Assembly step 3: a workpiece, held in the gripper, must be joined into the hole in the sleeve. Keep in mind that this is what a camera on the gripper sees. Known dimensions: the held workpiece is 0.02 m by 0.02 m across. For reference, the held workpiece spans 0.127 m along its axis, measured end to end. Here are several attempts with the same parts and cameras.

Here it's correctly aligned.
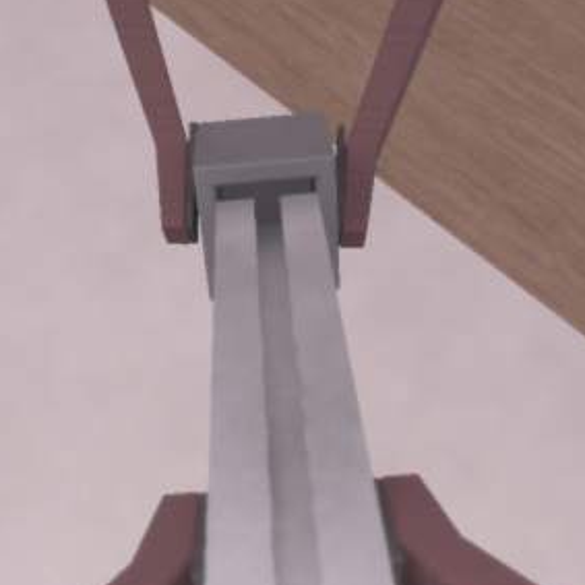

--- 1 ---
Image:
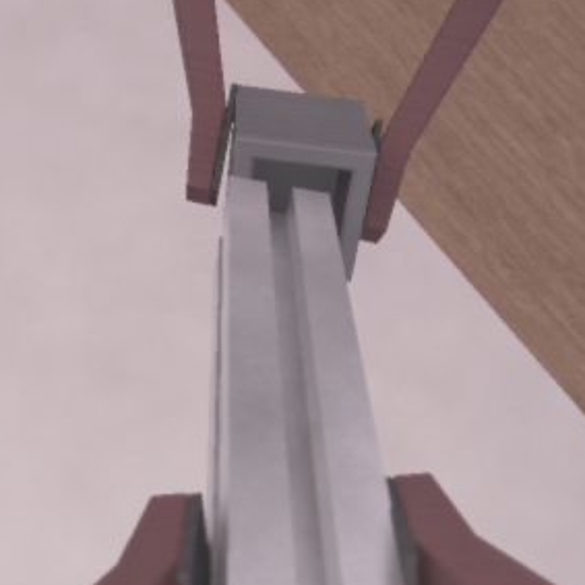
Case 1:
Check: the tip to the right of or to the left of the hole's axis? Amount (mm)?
left, 5.8 mm

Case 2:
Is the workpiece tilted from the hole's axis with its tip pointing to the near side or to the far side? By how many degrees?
far side, 2°

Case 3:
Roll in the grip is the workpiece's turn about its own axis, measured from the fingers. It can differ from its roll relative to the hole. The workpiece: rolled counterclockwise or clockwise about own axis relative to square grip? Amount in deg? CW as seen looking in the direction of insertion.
clockwise, 16°

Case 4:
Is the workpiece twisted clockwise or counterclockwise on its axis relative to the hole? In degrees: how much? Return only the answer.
clockwise, 4°

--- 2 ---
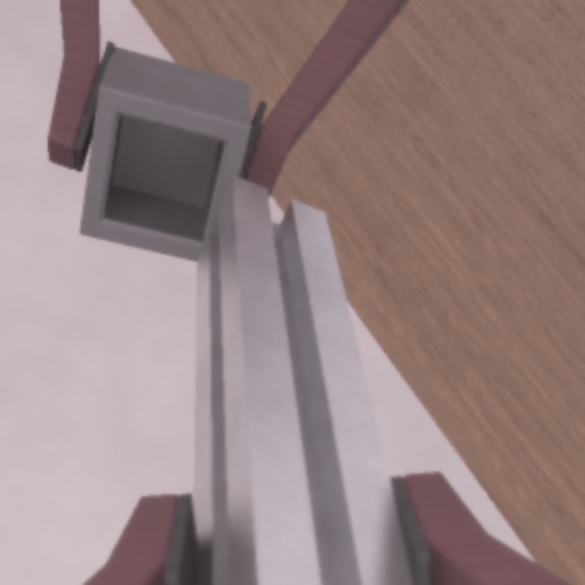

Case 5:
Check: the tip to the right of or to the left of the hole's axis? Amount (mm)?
right, 19.8 mm

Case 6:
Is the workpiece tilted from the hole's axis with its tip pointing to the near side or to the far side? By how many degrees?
near side, 1°

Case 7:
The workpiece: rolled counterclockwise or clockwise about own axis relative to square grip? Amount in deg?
clockwise, 28°

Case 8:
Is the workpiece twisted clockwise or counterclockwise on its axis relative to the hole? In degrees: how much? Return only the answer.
clockwise, 8°
